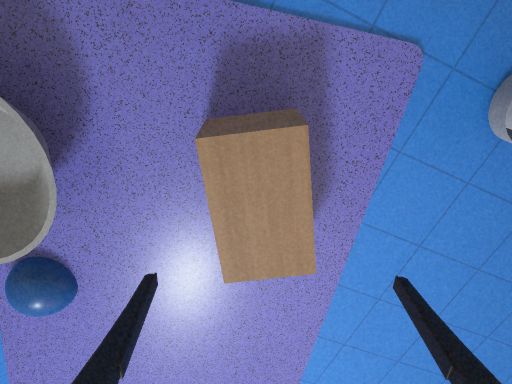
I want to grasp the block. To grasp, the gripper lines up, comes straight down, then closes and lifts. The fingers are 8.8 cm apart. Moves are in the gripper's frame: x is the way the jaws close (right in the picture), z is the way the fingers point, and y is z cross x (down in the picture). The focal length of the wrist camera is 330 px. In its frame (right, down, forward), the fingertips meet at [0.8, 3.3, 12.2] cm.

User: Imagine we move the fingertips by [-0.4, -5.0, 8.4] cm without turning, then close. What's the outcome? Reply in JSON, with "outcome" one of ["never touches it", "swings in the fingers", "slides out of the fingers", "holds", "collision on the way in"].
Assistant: {"outcome": "never touches it"}

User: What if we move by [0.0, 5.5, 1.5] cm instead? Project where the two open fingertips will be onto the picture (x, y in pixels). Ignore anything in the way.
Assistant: [176, 349] and [358, 350]

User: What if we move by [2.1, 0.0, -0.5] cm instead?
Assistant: [213, 289] and [457, 292]

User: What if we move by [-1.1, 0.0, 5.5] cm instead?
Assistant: [162, 208] and [330, 211]
